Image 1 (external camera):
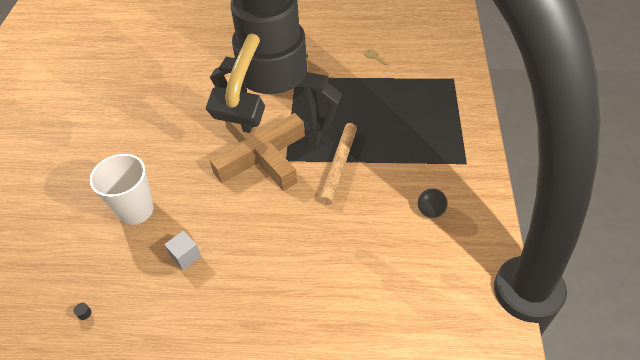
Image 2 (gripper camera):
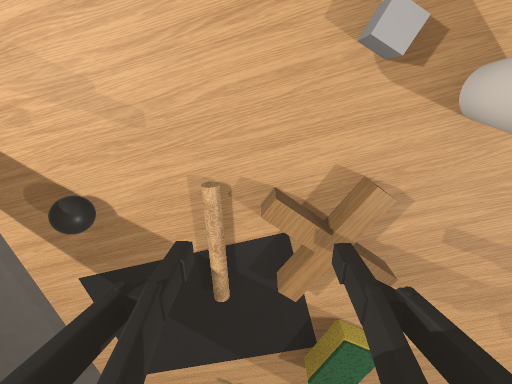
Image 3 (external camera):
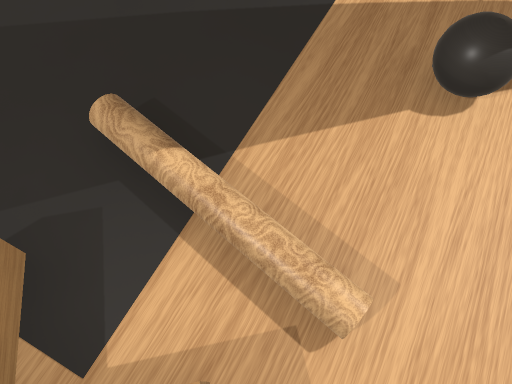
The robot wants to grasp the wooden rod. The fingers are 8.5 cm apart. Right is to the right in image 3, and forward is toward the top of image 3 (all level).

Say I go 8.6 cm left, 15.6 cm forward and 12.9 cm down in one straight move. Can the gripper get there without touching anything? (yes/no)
yes
